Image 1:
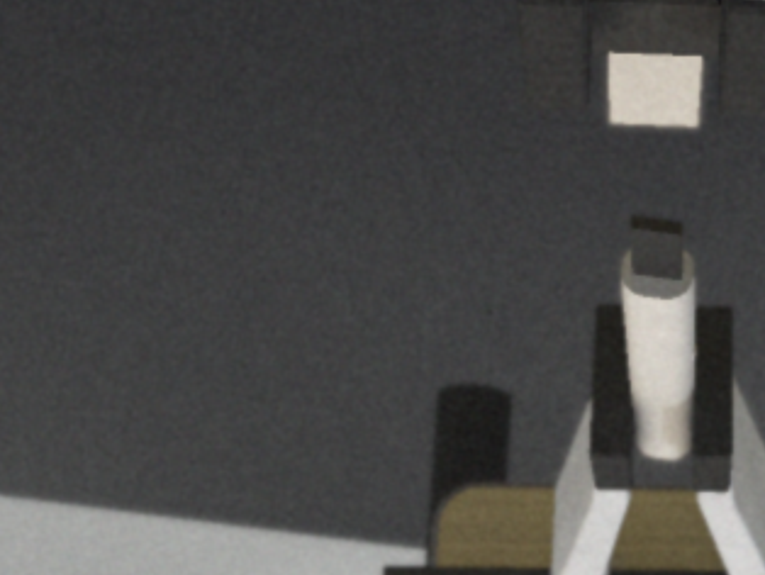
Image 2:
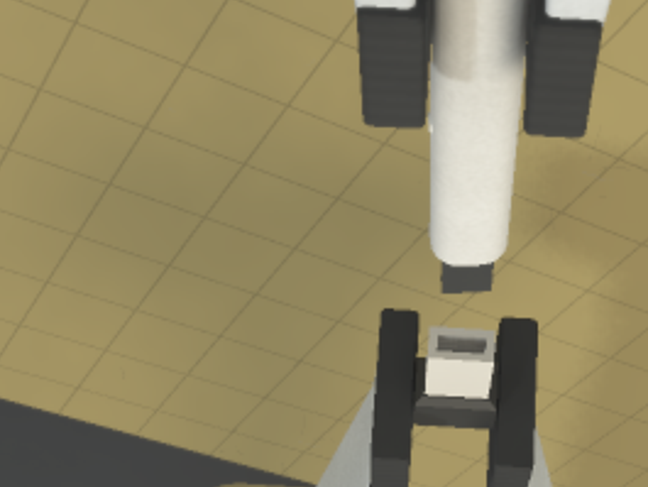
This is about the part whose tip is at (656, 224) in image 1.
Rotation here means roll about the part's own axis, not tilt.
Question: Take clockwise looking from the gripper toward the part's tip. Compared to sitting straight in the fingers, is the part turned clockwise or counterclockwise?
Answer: Counterclockwise
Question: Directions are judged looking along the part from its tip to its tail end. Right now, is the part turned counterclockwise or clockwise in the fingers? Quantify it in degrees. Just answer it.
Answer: Clockwise, 7.5 degrees
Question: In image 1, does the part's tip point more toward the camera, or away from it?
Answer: Toward
